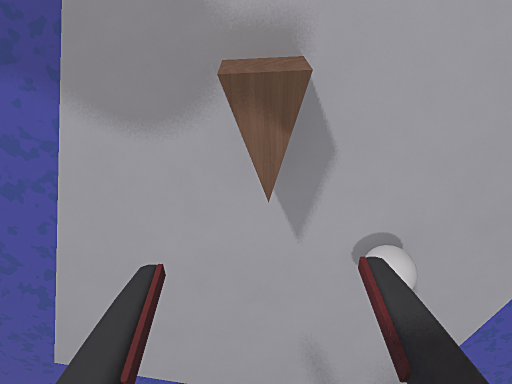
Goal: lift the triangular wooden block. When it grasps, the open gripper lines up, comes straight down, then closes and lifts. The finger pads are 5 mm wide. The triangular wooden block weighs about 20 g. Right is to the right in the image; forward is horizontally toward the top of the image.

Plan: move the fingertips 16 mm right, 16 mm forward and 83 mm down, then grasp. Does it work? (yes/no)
yes

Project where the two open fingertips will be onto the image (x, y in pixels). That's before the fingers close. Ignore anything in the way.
[230, 116] and [348, 111]

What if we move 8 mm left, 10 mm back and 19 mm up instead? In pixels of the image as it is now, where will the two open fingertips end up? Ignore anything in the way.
[125, 349] and [343, 342]

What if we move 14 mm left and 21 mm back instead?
[132, 315] and [305, 309]

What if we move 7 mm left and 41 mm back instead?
[161, 349] and [319, 344]

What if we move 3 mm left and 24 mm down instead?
[171, 220] and [332, 214]
